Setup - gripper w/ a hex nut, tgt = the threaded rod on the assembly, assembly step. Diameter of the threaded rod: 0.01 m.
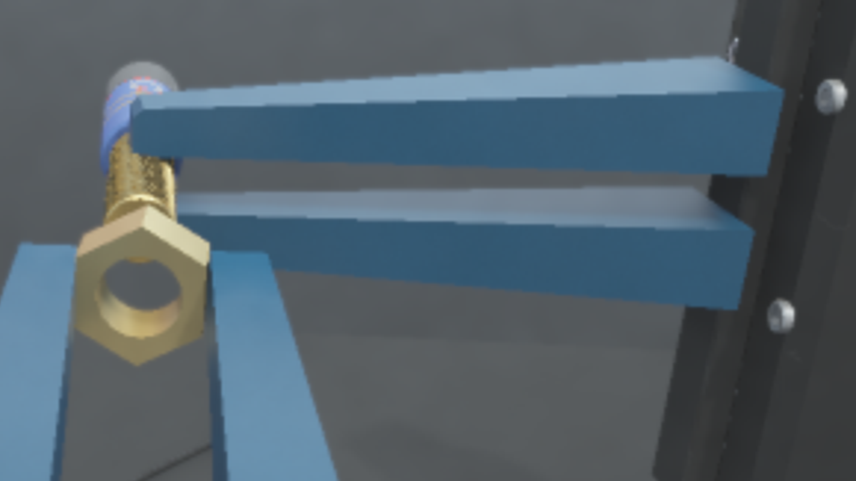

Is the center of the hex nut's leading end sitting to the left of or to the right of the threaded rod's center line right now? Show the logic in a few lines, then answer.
Leading end at (145, 272), threaded rod at (139, 230)
Gap along the axis ≈ 8.3 mm
Pushed straight on, it lands at (145, 249)
Its miss has a component of 5.9 px to the right
Scale that way ≈ 7.5 px/mm
Offset = 5.9 / 7.5 = 0.8 mm
=> Right
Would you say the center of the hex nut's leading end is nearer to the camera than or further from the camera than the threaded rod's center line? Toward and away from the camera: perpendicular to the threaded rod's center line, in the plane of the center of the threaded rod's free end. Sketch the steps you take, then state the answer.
Leading end at (145, 272), threaded rod at (139, 230)
Gap along the axis ≈ 8.3 mm
Pushed straight on, it lands at (145, 249)
Its miss has a component of 19.0 px further from the camera
Scale that way ≈ 7.04 px/mm
Offset = 19.0 / 7.04 = 2.7 mm
=> Further
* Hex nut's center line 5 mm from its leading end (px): (141, 287)
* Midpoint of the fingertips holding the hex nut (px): (142, 272)
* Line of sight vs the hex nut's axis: 22°
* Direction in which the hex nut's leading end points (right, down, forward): [0.09, -0.36, 0.93]
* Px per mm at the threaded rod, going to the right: 7.5
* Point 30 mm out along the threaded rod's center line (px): (138, 321)
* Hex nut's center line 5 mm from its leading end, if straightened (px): (145, 287)
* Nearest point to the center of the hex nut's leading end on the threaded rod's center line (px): (139, 253)
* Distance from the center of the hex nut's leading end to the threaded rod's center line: 2.8 mm
